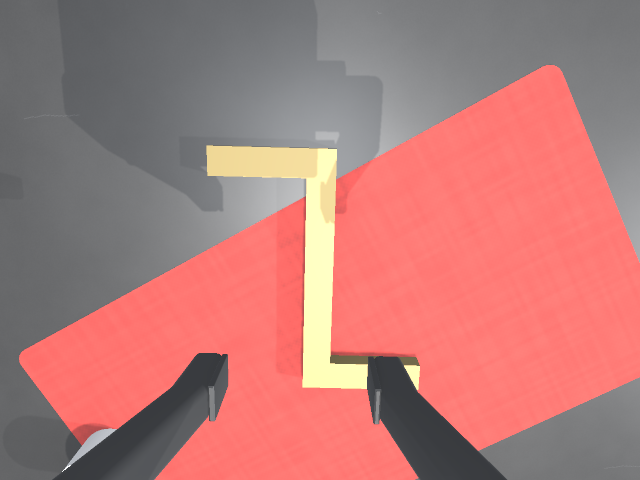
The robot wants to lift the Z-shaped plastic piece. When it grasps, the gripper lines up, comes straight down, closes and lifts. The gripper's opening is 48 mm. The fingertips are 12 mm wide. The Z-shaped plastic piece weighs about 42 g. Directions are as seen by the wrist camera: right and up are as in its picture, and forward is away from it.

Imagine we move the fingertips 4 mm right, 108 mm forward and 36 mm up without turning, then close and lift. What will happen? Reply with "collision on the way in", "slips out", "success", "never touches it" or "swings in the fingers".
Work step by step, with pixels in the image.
Open fingertips: (272, 255) and (354, 257)
Their height above the table: 8 mm
Way in: clear.
The fingers overlap it by 4 mm from their tips.
Width at the pads: 16 mm
Once gripped, the pads press on it head-on.
Weight: about 42 g
Center of mass: (318, 272), 10 mm horizontally from the middle of where it's gripped
The pads can hold that.
Answer: success

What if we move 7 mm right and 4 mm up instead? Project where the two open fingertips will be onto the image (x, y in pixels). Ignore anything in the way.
(247, 359) and (386, 361)

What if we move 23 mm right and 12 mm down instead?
(294, 404) and (433, 407)

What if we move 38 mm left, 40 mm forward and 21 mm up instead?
(159, 294) and (270, 296)

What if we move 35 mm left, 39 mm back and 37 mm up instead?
(61, 269) and (246, 273)
